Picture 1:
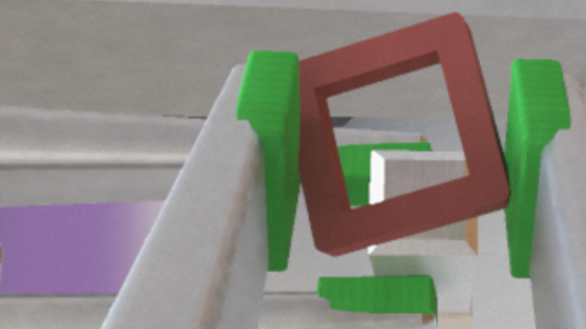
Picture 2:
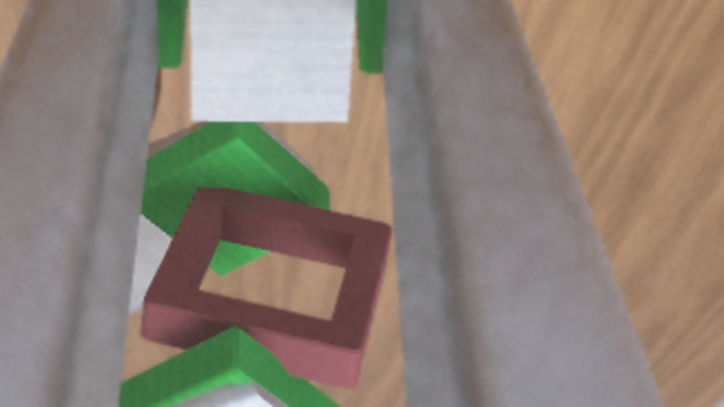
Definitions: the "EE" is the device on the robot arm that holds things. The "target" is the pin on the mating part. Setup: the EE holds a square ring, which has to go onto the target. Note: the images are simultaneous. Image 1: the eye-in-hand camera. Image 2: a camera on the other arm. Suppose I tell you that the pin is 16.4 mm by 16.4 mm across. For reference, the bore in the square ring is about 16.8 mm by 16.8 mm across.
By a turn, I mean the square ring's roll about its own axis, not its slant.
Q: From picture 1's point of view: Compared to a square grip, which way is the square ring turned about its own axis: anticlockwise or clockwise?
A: anticlockwise
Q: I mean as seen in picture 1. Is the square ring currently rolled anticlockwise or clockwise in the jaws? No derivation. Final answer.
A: anticlockwise
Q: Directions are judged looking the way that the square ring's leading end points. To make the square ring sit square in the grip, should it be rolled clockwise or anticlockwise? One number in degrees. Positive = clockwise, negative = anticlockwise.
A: 15
